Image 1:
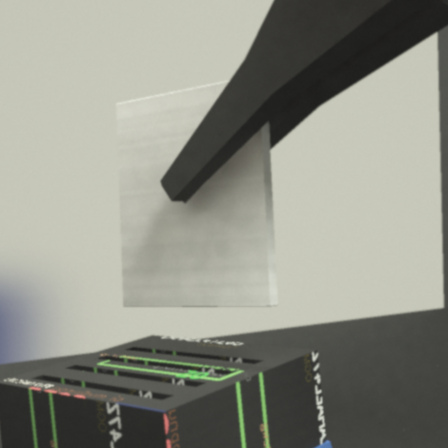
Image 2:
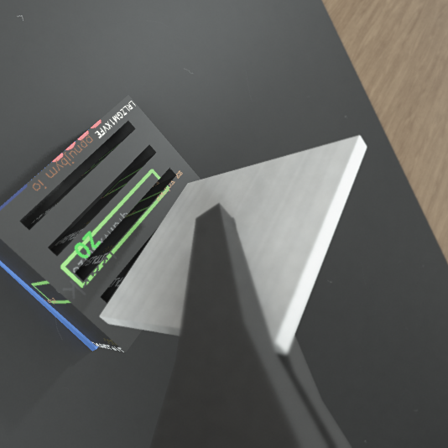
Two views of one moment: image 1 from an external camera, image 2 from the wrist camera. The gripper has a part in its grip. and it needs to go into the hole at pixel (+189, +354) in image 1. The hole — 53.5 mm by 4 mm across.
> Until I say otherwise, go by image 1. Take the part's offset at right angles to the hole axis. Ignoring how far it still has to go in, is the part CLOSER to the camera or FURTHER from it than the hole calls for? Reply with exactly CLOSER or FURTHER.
CLOSER
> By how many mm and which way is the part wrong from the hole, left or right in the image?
3.2 mm right
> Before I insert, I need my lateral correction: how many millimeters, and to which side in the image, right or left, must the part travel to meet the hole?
3.2 mm, left
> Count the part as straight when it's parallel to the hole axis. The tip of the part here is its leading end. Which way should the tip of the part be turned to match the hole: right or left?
Right
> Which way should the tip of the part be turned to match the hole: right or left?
Right
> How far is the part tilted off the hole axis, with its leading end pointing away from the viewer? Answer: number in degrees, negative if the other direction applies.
-6.1
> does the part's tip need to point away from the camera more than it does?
yes
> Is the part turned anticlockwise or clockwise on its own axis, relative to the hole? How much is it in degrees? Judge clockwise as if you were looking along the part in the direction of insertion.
anticlockwise, 5.2 degrees
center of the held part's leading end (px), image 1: (195, 306)
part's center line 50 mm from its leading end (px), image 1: (188, 130)
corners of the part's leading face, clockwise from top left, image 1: (123, 307), (131, 306), (277, 305), (270, 306)
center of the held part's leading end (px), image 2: (151, 246)
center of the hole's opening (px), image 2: (152, 242)
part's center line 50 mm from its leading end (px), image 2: (281, 233)
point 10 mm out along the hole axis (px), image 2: (166, 238)
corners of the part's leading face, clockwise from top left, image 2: (187, 183), (193, 190), (108, 323), (98, 316)
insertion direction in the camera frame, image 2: [-0.54, 0.17, 0.82]
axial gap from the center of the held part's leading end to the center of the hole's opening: 15.4 mm
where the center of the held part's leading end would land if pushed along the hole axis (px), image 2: (129, 252)
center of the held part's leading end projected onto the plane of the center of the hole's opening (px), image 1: (201, 360)
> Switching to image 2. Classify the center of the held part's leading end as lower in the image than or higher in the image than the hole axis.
lower
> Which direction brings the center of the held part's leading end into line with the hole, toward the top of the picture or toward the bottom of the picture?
up
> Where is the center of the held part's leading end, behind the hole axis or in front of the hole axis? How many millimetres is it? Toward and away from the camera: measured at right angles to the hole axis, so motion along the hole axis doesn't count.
in front, 9.4 mm
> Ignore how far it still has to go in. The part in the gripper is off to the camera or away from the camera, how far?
To the camera, 9.4 mm.
